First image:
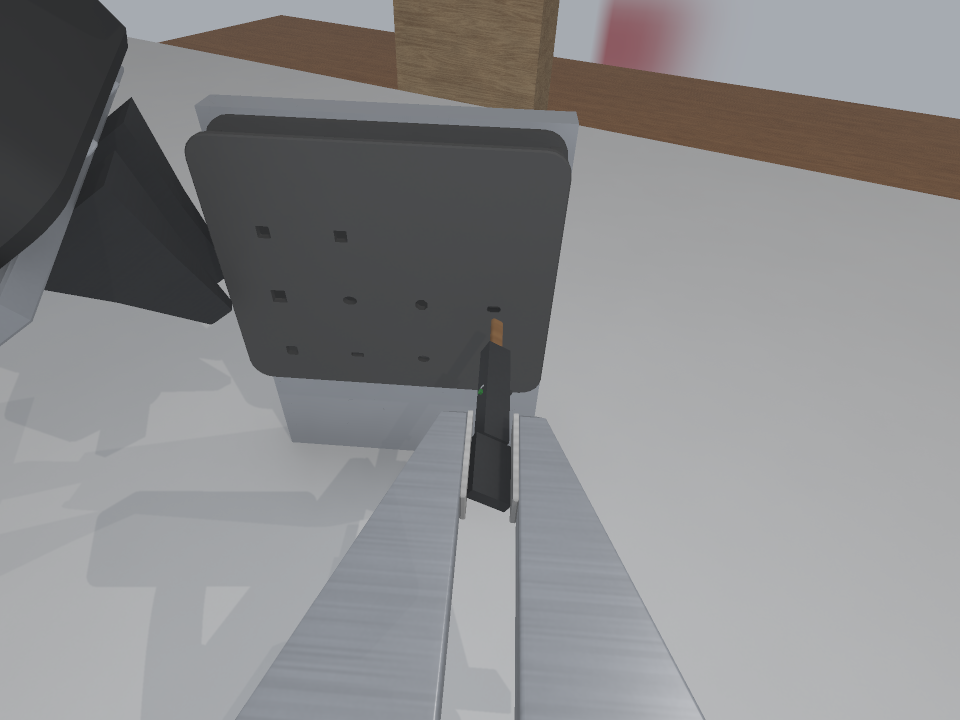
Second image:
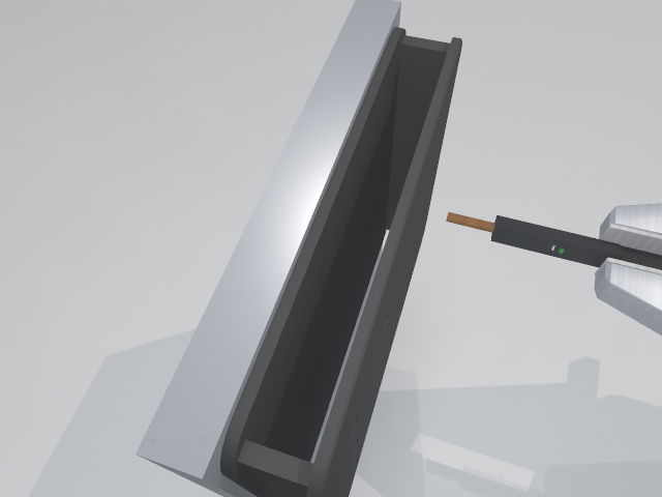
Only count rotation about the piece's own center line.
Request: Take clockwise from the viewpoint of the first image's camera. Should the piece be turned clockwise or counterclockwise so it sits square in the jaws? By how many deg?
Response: 29° counterclockwise
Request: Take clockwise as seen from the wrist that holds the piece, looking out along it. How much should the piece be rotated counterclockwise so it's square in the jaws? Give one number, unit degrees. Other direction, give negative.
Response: 29
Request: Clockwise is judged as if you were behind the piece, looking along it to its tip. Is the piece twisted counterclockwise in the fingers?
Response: no
